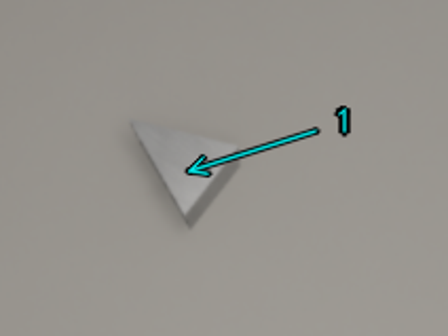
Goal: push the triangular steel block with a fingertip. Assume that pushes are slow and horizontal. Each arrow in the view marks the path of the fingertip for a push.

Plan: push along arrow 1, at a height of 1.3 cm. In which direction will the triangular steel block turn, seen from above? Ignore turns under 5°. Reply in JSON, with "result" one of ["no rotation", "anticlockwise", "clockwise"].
{"result": "clockwise"}
